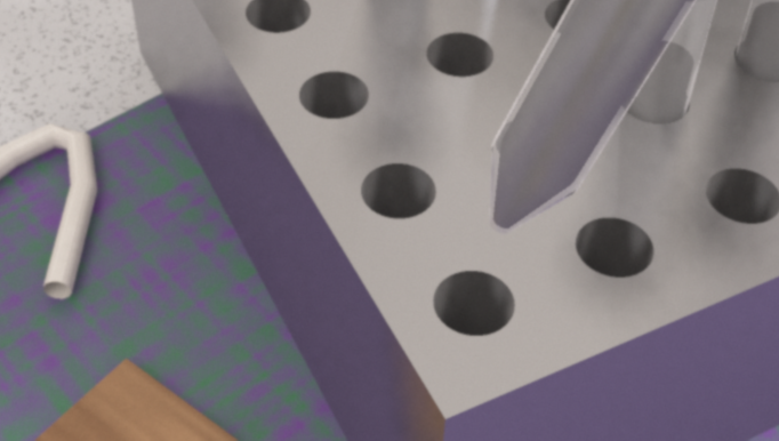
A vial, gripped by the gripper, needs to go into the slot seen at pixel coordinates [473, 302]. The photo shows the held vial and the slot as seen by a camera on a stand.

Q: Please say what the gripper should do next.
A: Swing the vial's upper end 19° to the left and 11° toward the viewer, pivoting on its tip. Shift the vial 2.6 mm to the left and 12.0 mm away from the viewer. Then push it straight in.
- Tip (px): [499, 225]
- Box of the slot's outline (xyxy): [433, 270, 514, 336]
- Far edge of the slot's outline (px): [478, 271]
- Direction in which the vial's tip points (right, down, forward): [-0.36, 0.73, 0.58]
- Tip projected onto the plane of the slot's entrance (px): [482, 361]
